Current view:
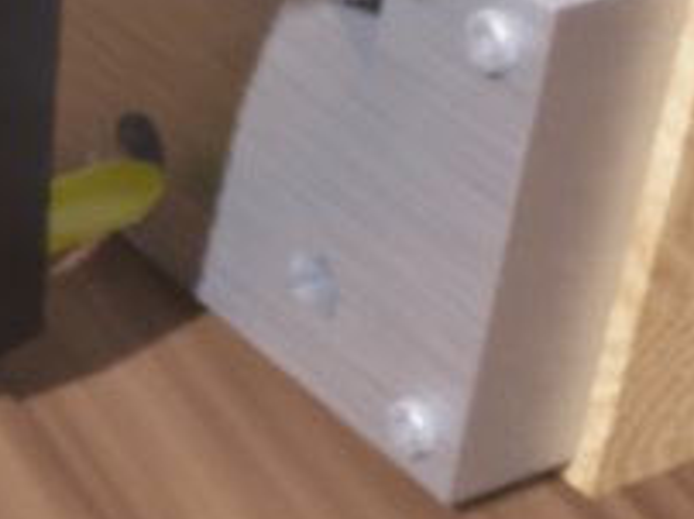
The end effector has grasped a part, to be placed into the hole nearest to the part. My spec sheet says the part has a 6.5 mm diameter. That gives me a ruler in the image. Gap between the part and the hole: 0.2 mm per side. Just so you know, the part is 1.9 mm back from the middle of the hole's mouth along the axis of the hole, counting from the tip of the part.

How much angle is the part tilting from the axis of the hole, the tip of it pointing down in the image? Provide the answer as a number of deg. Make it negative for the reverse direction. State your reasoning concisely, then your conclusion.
Tip at (155, 178)
10 mm back along its center line: (74, 208)
If it were straight, that would be at (72, 202)
The difference has a component of 6.1 px down in the image
At about 10.42 px/mm, that's 6.1 / 10.42 = 0.6 mm
Its tail end leans asin(0.6 / 10) = 3° that way, so its tip points up in the image
Final answer: -3
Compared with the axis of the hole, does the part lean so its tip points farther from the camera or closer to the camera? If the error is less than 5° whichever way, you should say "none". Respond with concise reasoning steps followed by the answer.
Tip at (155, 178)
10 mm back along its center line: (74, 208)
If it were straight, that would be at (72, 202)
The difference has a component of 0.5 px closer to the camera
At about 5.49 px/mm, that's 0.5 / 5.49 = 0.1 mm
Its tail end leans asin(0.1 / 10) = 1° that way, so its tip points farther from the camera
Final answer: none
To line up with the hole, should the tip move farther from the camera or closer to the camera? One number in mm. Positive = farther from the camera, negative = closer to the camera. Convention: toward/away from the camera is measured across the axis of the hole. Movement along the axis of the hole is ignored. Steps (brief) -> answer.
Tip at (155, 178), hole at (139, 148)
Gap along the axis ≈ 1.9 mm
Pushed straight in, it lands at (170, 174)
Its miss has a component of 23.3 px closer to the camera
Scale that way ≈ 5.63 px/mm
Offset = 23.3 / 5.63 = 4.1 mm
Final answer: +4.1
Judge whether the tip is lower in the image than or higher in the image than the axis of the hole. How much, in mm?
lower, 3.3 mm
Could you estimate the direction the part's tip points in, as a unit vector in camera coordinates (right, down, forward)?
[0.82, -0.34, 0.47]
